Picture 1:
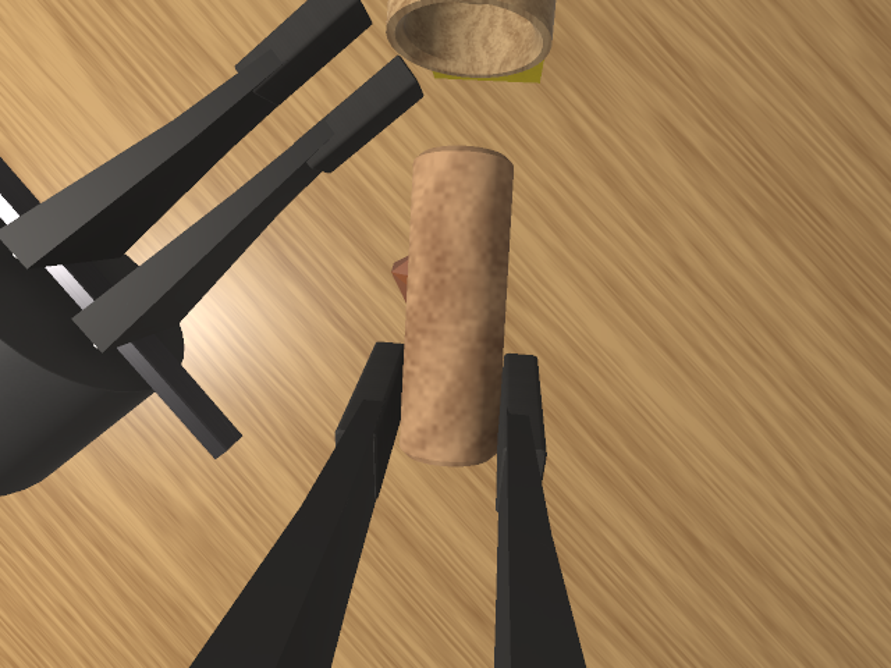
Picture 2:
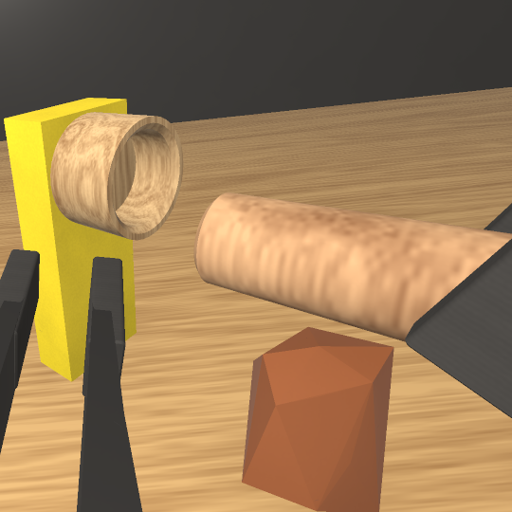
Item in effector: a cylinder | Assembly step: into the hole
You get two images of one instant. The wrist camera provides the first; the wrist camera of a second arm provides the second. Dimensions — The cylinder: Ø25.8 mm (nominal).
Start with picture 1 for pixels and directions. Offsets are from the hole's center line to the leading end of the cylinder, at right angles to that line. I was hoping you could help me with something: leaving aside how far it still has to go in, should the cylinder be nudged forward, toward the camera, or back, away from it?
forward

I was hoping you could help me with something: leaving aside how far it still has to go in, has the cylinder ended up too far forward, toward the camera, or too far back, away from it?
back

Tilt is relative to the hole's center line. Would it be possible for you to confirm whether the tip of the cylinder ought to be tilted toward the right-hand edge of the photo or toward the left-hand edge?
It ought to be tilted toward the right-hand edge.

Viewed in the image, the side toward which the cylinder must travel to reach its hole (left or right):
Left

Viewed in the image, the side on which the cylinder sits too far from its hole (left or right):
Right
